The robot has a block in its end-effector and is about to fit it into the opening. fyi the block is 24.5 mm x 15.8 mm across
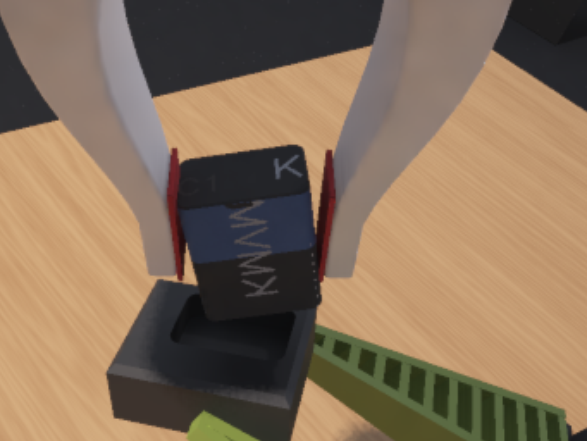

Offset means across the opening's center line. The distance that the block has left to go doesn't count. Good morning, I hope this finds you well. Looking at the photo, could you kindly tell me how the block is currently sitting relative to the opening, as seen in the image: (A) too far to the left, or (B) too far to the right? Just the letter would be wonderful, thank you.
B

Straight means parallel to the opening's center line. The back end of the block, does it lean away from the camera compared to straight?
No

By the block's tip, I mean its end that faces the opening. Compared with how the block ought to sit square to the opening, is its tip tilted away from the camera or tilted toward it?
Away from the camera

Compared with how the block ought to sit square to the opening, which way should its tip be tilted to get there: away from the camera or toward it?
Toward it

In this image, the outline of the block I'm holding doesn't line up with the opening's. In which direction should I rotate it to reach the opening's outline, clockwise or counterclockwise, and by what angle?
Clockwise, 16°.

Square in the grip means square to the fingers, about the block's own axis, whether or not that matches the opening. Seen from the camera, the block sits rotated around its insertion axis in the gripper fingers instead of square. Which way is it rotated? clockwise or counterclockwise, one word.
counterclockwise

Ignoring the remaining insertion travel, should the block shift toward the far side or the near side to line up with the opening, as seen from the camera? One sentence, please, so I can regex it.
It should shift toward the near side.

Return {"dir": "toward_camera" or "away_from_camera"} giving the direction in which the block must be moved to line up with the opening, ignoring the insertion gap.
{"dir": "toward_camera"}

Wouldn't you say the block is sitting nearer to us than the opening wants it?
No

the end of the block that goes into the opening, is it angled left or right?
right

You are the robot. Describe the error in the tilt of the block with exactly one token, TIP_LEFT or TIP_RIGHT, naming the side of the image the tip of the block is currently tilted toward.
TIP_RIGHT

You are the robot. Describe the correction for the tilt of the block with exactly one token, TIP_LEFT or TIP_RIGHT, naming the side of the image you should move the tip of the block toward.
TIP_LEFT
